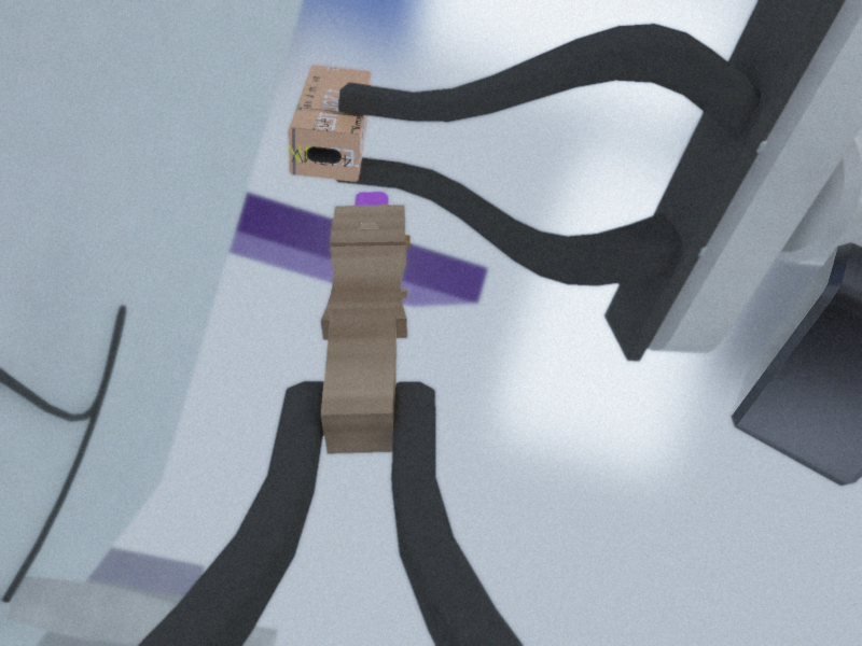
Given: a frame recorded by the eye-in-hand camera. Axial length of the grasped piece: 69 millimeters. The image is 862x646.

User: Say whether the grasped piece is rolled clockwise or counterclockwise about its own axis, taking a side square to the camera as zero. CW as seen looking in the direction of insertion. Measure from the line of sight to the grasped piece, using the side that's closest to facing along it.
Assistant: counterclockwise

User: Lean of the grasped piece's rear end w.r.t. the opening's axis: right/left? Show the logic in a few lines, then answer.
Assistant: Leading end at (371, 197)
50 mm back along its center line: (363, 347)
If it were straight, that would be at (352, 350)
The difference has a component of 10.3 px right
At about 5.96 px/mm, that's 10.3 / 5.96 = 1.7 mm
Its rear end leans asin(1.7 / 50) = 2° that way, so its leading end points left
Final answer: right

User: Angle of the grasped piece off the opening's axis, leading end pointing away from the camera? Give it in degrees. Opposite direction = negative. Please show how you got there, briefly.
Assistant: Leading end at (371, 197)
50 mm back along its center line: (363, 347)
If it were straight, that would be at (352, 350)
The difference has a component of 4.8 px closer to the camera
At about 4.33 px/mm, that's 4.8 / 4.33 = 1.1 mm
Its rear end leans asin(1.1 / 50) = 1° that way, so its leading end points farther from the camera
Final answer: 1

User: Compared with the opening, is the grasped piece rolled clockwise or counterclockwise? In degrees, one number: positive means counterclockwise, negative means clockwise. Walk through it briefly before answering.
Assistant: Across its leading end, its midline runs from (355, 197) to (388, 197)
Matched to the opening, that would run from (355, 195) to (388, 198)
So it's rolled about 6° counterclockwise
Final answer: 6

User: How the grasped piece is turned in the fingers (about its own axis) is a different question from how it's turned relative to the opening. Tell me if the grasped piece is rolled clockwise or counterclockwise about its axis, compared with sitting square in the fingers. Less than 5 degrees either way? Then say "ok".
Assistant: ok

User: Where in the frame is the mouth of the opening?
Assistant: (324, 155)

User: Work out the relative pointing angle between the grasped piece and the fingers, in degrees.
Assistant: 2 degrees

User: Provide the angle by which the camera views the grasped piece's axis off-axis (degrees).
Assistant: 30 degrees

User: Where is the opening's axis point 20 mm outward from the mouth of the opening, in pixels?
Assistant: (313, 198)

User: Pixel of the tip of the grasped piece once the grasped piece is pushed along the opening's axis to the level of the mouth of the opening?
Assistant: (376, 164)
